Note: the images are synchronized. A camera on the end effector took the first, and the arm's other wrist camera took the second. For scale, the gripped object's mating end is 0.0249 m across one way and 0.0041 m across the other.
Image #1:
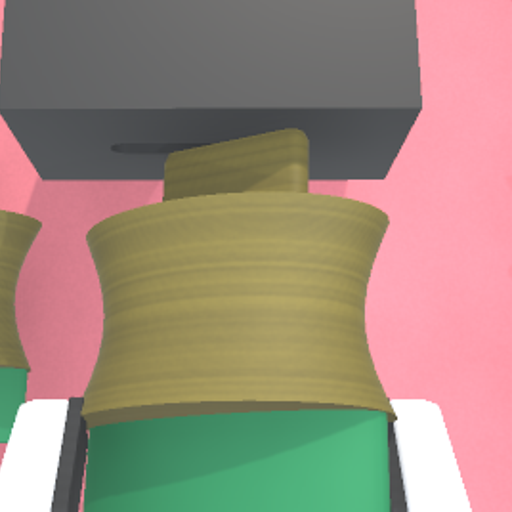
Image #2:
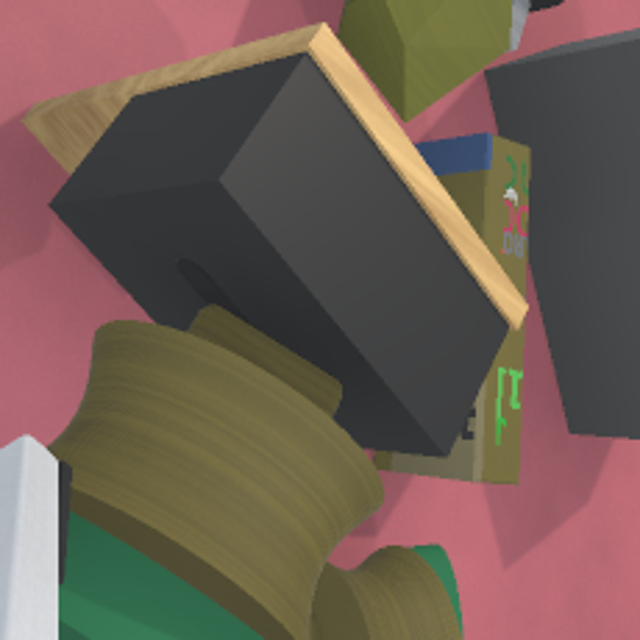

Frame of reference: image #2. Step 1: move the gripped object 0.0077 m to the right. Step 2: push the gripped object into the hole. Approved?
Not yet. That move goes the wrong way. Tilt the gripped object's rear end 5° away from the viewer, pivoting on its tip. Roll it 32° clockwise, as seen from its rear end. Move the gripped object 0.0077 m to the left. Then slide it straight in.
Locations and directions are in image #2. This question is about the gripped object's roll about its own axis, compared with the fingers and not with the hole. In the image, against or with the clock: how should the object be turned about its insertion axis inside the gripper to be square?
with the clock
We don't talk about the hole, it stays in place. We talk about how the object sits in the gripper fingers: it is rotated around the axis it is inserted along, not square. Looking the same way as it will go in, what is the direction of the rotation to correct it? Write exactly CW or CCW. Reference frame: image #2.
CW
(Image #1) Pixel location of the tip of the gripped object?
(234, 145)
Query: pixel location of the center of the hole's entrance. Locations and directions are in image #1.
(195, 148)
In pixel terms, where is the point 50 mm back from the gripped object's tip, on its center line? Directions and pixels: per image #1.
(226, 496)
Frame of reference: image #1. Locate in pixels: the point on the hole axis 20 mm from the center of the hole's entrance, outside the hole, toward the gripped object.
(194, 276)
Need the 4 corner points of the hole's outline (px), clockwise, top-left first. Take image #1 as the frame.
(109, 143), (280, 142), (279, 153), (113, 153)
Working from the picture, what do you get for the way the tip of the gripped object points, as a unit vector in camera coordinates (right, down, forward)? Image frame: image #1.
[0.02, -0.90, 0.44]
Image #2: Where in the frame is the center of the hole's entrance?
(232, 317)
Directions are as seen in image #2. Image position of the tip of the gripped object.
(273, 348)
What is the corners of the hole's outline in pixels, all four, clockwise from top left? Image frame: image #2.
(169, 260), (194, 258), (294, 373), (267, 372)
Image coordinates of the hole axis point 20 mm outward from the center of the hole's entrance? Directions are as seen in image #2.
(166, 422)
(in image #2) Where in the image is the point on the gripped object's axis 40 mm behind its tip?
(150, 576)
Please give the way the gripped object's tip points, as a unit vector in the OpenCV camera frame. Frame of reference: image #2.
[0.47, -0.68, 0.56]
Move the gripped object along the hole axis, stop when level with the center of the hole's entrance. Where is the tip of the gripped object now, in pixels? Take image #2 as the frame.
(276, 343)
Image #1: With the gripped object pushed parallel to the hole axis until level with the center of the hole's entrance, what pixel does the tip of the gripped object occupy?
(234, 140)
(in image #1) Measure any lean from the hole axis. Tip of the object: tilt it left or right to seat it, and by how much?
Left by 2°
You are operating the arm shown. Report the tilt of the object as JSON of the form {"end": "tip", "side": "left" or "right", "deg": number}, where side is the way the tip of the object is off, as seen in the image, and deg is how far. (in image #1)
{"end": "tip", "side": "right", "deg": 2}
